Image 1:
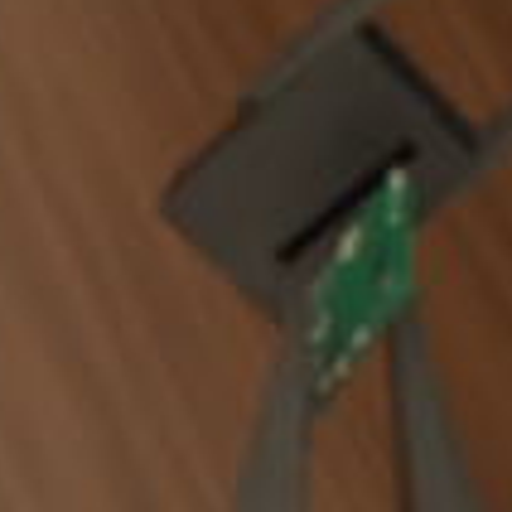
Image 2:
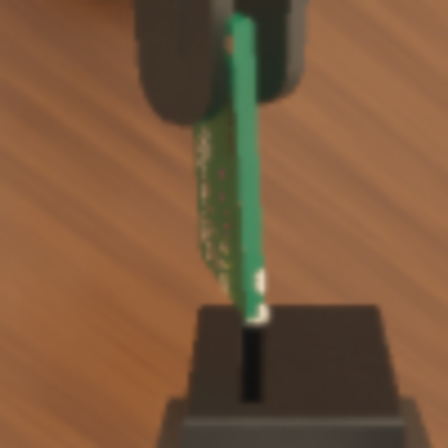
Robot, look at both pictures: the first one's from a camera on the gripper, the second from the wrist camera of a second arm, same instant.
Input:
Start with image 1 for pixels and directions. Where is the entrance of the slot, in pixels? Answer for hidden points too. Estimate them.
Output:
(345, 207)

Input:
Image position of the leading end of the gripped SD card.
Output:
(349, 247)

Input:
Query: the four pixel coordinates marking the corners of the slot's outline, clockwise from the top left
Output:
(272, 257), (407, 142), (420, 155), (285, 269)

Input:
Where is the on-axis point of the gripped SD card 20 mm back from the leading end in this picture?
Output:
(344, 320)

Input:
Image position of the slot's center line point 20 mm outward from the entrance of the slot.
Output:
(335, 267)

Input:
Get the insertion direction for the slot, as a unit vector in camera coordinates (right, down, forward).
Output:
[0.08, -0.41, 0.91]

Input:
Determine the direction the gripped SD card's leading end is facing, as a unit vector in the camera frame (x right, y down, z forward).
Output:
[0.05, -0.44, 0.90]

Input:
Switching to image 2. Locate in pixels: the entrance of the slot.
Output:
(251, 359)

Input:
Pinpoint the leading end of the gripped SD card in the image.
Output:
(231, 287)

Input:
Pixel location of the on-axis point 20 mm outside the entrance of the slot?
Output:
(250, 192)

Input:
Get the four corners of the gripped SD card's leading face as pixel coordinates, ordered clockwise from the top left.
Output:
(201, 258), (217, 256), (266, 321), (246, 323)

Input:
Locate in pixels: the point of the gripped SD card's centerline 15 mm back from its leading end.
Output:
(224, 160)

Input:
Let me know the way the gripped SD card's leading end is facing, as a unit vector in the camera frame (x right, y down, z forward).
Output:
[0.04, 0.90, 0.44]

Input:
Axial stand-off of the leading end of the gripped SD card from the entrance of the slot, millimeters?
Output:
9 mm

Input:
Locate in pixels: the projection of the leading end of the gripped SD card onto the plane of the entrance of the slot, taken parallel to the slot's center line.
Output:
(232, 357)

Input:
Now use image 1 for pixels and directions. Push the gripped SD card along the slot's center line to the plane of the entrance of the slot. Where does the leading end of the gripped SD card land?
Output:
(353, 222)

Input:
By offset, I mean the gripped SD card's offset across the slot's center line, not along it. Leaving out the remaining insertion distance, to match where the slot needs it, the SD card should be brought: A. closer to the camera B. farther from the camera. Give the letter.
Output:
A

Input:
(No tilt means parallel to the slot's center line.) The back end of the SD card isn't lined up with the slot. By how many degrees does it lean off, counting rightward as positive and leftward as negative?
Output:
+2°

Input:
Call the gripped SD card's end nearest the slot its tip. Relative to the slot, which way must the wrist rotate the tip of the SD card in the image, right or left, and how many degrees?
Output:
Right, 2 degrees

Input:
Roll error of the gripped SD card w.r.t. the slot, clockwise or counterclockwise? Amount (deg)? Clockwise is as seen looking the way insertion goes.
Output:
14° counterclockwise

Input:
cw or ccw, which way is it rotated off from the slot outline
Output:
ccw

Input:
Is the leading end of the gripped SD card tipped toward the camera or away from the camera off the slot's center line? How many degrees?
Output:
1° toward

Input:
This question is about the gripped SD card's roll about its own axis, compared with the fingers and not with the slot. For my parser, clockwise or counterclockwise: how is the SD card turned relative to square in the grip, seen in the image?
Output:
clockwise

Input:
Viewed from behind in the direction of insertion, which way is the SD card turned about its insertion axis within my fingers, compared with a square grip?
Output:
Clockwise
